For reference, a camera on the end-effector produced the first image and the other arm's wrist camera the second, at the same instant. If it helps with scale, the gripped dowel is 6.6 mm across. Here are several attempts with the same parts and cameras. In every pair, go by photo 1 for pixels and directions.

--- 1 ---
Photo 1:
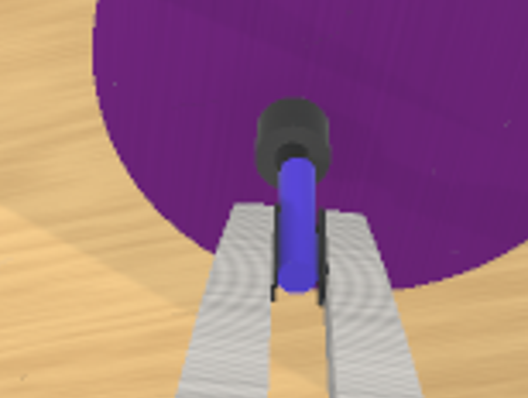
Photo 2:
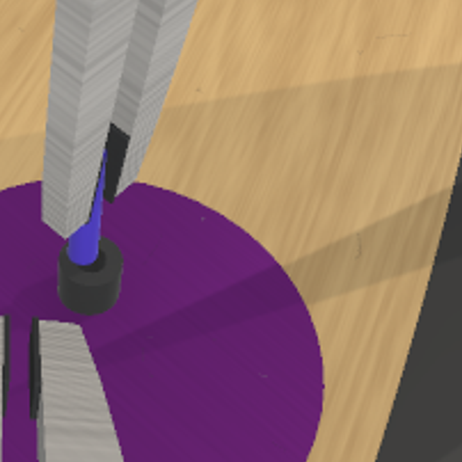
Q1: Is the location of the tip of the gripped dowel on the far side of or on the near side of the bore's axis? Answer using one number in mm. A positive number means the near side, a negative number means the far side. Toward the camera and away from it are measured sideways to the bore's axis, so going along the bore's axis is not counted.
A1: -1.7

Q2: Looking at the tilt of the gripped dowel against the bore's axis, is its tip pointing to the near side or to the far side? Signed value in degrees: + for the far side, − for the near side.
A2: -0.1

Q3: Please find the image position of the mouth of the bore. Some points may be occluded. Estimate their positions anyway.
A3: x=292, y=159

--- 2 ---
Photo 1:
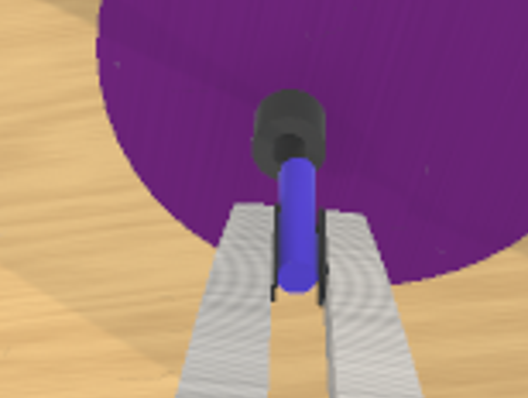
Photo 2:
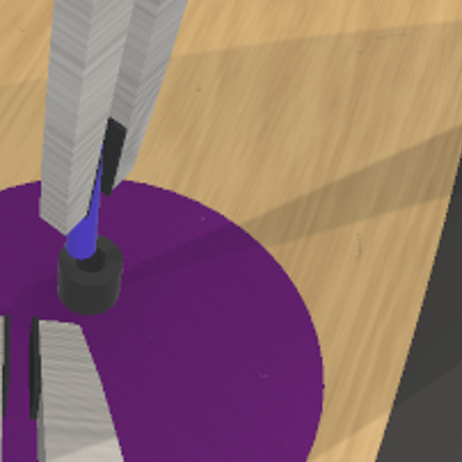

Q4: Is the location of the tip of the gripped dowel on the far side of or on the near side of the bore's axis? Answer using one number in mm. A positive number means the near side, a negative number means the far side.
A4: -1.7

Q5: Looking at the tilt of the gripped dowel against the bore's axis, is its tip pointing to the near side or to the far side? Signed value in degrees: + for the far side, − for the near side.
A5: 0.0

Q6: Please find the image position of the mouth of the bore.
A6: x=288, y=150
